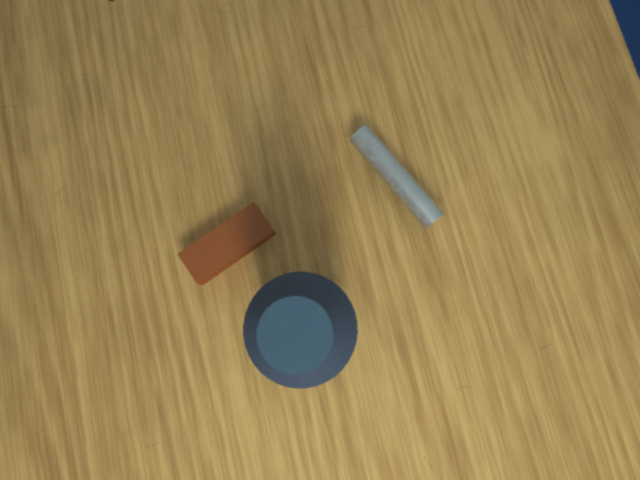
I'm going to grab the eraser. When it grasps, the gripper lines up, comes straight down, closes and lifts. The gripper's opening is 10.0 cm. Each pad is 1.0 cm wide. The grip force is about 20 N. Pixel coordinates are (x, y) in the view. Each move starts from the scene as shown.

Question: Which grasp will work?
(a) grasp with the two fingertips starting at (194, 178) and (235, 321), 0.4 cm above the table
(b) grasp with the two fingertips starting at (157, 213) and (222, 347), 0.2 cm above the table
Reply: (a)
